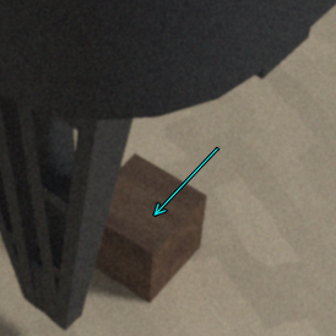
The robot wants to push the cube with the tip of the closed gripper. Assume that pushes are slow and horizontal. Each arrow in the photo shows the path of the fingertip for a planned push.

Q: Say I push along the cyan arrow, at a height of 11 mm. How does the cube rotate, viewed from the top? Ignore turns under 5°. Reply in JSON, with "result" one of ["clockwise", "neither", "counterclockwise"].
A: {"result": "neither"}
